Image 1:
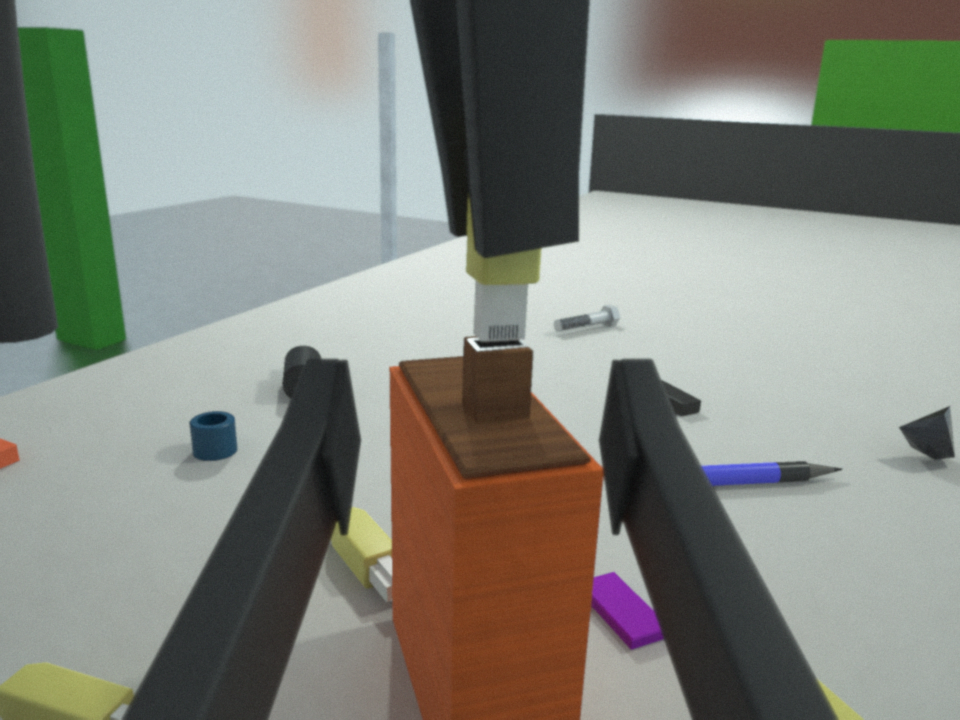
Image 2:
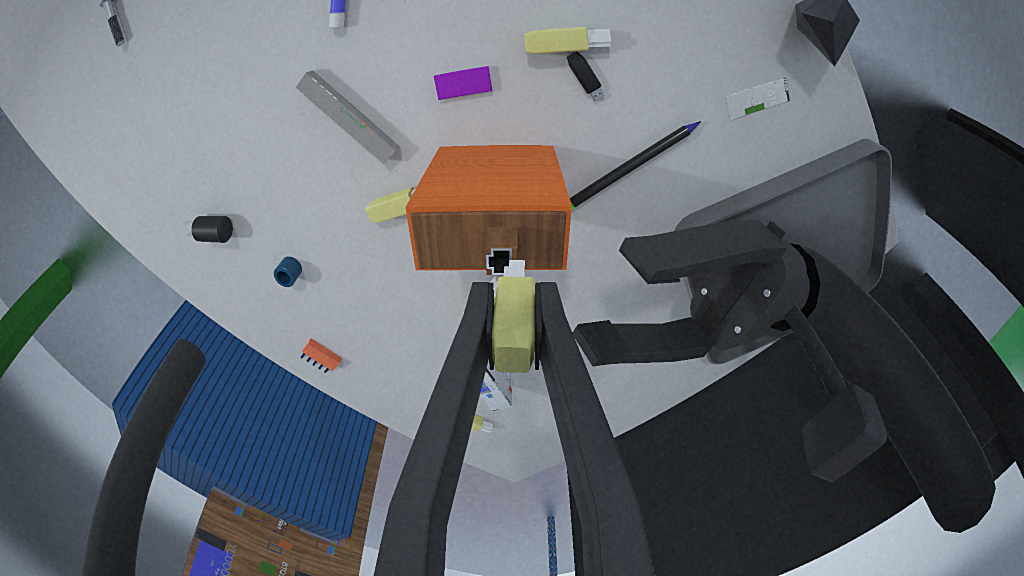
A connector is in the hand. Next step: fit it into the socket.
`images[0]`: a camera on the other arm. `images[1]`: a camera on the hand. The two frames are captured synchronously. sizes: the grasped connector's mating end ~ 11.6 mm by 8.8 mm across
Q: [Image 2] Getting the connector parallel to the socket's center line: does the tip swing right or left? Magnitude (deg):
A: 2° left
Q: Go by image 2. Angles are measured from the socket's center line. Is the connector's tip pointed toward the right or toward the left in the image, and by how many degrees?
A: Toward the right, 2°
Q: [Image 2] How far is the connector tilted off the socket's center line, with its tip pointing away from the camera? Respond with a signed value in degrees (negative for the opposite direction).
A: 1
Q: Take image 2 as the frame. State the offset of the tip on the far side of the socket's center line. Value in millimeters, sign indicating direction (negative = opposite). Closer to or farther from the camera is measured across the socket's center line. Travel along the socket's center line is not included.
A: 2.0
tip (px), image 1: (498, 337)
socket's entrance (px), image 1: (497, 342)
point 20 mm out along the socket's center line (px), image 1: (500, 268)
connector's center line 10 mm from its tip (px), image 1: (500, 298)
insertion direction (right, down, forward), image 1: [-0.03, 0.94, 0.35]
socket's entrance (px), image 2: (501, 261)
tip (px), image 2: (517, 271)
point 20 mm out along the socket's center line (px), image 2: (500, 289)
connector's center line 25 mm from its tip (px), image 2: (515, 307)
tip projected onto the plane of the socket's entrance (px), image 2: (517, 265)
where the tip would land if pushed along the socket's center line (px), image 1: (498, 352)
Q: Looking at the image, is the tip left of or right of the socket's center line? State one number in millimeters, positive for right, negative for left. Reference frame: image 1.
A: 0.2
